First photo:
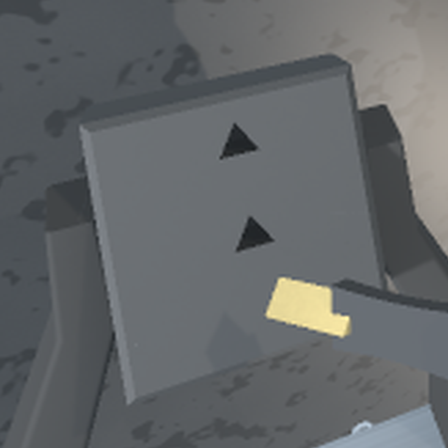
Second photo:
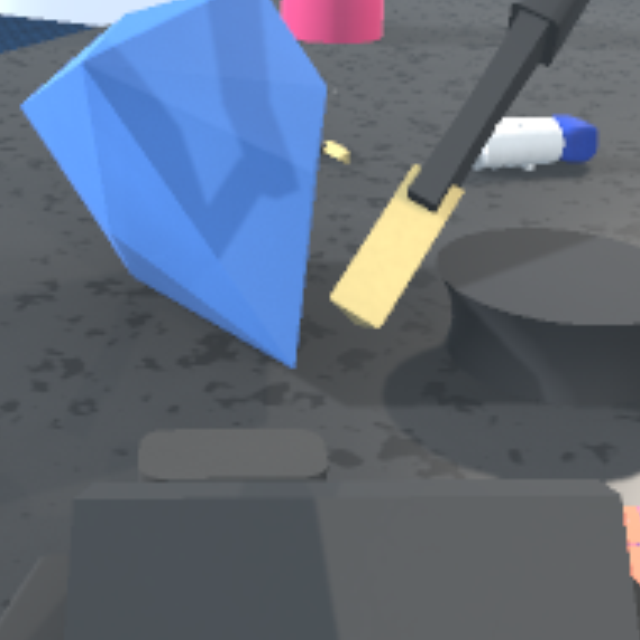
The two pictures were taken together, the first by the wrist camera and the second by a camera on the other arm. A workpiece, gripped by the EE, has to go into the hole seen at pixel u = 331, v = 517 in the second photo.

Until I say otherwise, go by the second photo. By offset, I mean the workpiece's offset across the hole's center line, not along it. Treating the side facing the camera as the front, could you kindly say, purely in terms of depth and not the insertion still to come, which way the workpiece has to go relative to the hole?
Toward the back
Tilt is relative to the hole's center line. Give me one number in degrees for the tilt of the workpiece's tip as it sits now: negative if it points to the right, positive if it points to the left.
+34°
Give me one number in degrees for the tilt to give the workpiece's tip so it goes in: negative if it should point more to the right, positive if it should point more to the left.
-34°
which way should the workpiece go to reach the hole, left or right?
left
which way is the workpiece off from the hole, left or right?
right
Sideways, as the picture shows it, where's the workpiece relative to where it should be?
Too far right
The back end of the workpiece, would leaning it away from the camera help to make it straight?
Yes
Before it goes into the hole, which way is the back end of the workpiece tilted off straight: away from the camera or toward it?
The back end is tilted 2° toward the camera.
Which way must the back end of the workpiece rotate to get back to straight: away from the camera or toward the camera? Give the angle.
Away from the camera, 2°
